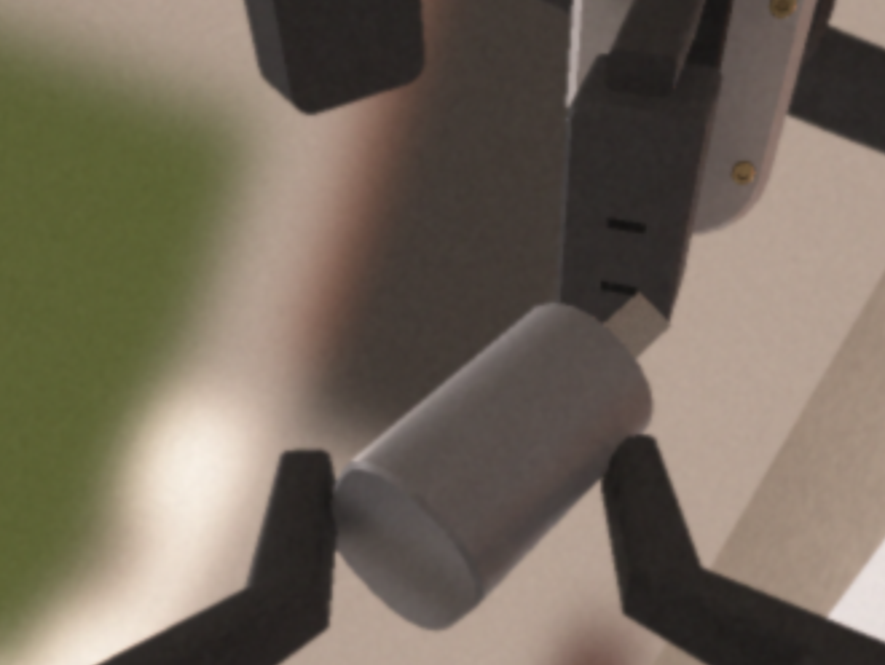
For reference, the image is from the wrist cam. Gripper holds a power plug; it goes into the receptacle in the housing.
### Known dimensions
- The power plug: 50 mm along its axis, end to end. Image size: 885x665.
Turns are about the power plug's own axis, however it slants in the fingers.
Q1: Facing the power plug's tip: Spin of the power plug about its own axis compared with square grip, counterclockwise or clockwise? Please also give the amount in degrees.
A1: Counterclockwise, 26°
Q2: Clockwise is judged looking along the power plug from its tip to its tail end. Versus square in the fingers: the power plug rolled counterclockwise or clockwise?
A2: Counterclockwise
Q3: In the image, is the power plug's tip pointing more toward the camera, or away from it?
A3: Away
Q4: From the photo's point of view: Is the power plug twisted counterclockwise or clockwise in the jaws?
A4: Clockwise
